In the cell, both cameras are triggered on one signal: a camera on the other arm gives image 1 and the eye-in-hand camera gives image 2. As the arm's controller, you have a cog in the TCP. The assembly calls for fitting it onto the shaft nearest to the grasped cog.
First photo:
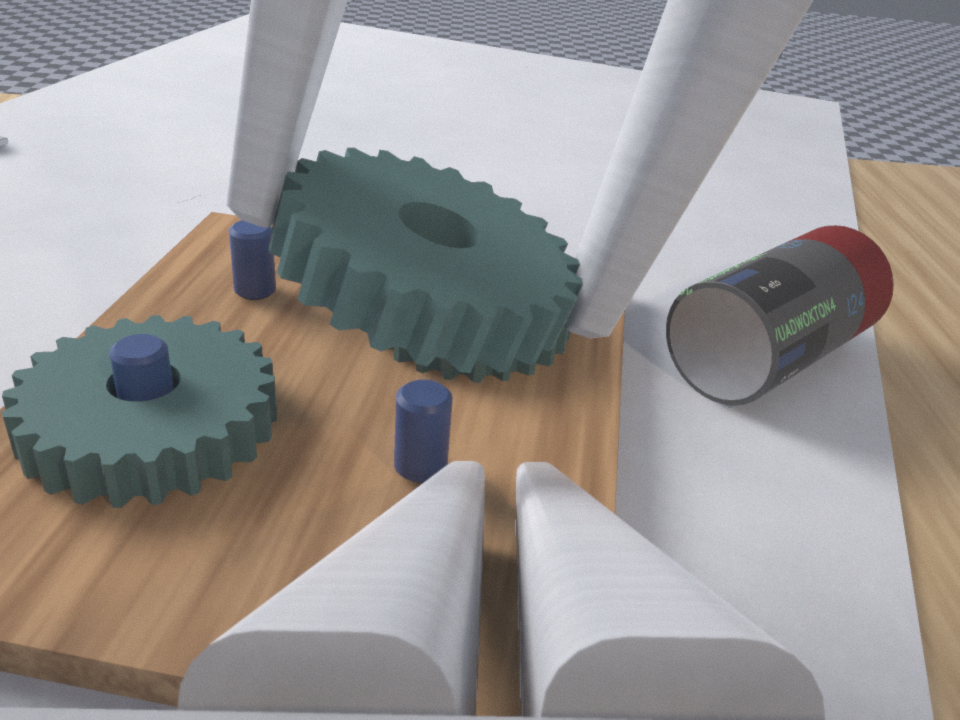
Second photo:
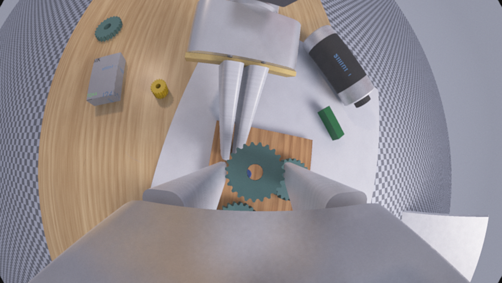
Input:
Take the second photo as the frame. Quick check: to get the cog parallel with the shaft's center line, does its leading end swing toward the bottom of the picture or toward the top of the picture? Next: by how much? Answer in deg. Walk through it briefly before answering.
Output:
Leading end at (255, 172)
10 mm back along its center line: (255, 172)
If it were straight, that would be at (258, 172)
The difference has a component of 0.1 px toward the top of the picture
At about 1.14 px/mm, that's 0.1 / 1.14 = 0.1 mm
Its rear end leans asin(0.1 / 10) = 1° that way, so its leading end points toward the bottom of the picture
Answer: 1 degree up
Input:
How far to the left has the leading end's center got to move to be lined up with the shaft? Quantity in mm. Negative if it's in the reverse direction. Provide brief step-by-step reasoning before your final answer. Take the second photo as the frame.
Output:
Leading end at (255, 172), shaft at (246, 174)
Gap along the axis ≈ 27.2 mm
Pushed straight on, it lands at (248, 171)
Its miss has a component of 1.6 px to the right
Scale that way ≈ 0.9 px/mm
Offset = 1.6 / 0.9 = 1.8 mm
Answer: 1.8
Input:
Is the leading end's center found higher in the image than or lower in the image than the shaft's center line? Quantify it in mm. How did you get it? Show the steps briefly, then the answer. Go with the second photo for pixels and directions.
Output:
Leading end at (255, 172), shaft at (246, 174)
Gap along the axis ≈ 27.2 mm
Pushed straight on, it lands at (248, 171)
Its miss has a component of 2.3 px toward the top of the picture
Scale that way ≈ 0.92 px/mm
Offset = 2.3 / 0.92 = 2.5 mm
Answer: 2.5 mm higher
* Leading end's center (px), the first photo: (420, 276)
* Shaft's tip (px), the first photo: (424, 392)
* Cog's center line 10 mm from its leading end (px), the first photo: (438, 228)
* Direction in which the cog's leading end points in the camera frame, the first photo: [-0.34, 0.77, 0.53]
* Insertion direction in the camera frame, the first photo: [-0.08, 0.83, 0.55]
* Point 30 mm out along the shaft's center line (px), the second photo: (253, 174)
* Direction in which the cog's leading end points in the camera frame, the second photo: [0.02, 0.17, 0.99]
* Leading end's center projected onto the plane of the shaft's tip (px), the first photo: (414, 399)
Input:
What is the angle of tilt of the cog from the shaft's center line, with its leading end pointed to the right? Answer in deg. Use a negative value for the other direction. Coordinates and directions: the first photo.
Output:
-16
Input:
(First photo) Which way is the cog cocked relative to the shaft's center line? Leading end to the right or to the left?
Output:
Left
